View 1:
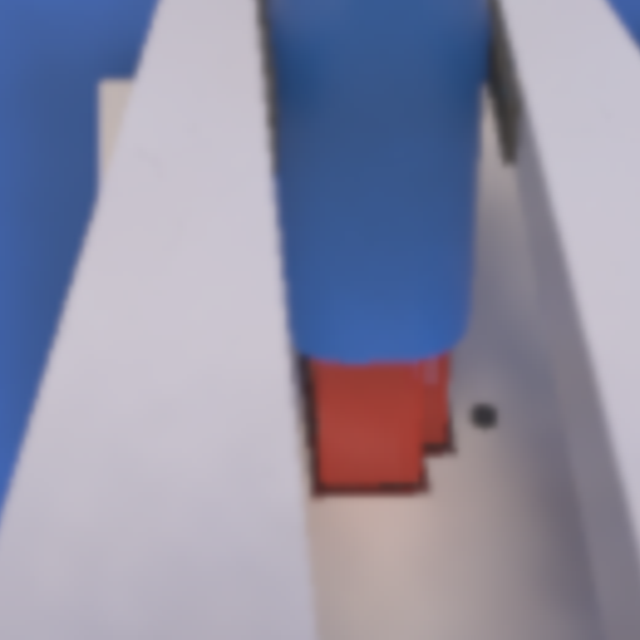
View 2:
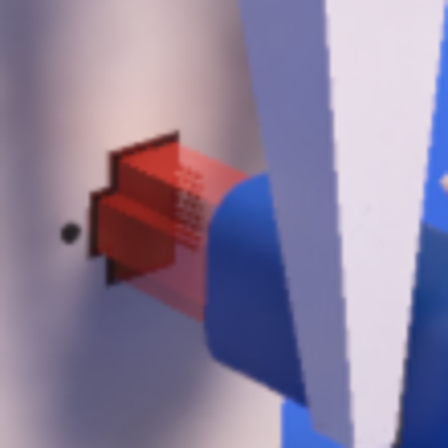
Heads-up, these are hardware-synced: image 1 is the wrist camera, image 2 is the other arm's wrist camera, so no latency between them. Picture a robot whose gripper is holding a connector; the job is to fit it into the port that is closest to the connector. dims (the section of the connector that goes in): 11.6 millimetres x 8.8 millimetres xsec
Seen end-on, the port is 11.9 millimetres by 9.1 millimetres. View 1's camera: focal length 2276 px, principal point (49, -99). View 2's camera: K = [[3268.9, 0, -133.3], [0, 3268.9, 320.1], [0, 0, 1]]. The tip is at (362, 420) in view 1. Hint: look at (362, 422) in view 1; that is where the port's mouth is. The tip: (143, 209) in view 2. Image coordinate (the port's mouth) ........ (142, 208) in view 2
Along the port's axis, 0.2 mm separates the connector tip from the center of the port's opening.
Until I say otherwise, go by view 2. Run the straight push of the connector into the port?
Yes. It's lined up and straight, so guide it straight in.
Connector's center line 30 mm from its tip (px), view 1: (369, 98)
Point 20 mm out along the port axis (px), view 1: (367, 216)
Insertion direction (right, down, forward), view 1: [0.06, 0.80, 0.59]
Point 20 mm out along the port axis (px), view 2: (295, 282)
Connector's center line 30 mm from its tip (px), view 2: (379, 323)
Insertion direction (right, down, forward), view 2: [-0.59, -0.34, 0.73]
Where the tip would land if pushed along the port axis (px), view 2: (142, 209)
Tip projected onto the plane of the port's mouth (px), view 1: (362, 421)
